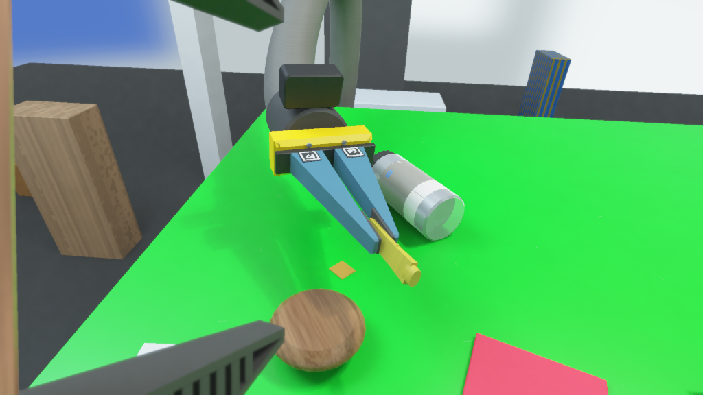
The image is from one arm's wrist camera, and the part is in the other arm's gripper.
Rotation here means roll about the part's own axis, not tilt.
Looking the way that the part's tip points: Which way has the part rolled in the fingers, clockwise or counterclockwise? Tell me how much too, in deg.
19° counterclockwise
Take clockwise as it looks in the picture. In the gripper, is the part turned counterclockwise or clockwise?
Clockwise
